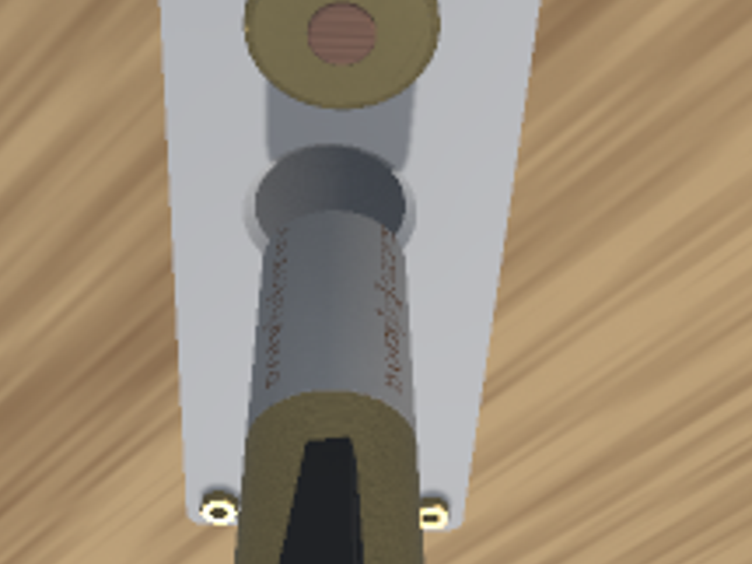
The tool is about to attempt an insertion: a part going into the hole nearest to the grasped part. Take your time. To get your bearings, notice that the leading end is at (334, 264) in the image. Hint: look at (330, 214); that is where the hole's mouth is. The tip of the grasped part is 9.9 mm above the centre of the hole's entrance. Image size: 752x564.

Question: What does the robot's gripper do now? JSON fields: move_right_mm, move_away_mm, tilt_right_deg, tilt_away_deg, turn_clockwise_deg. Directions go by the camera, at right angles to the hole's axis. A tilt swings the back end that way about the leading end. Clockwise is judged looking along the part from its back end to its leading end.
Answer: {"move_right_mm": -0.7, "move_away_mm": -0.1, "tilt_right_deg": 0, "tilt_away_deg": 0, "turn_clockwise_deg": 0}
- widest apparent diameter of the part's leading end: 143 px
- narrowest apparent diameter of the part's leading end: 108 px
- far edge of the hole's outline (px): (329, 271)
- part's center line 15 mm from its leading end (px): (332, 351)
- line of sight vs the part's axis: 42°
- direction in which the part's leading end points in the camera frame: [0.00, -0.53, 0.84]
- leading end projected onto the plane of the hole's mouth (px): (334, 215)
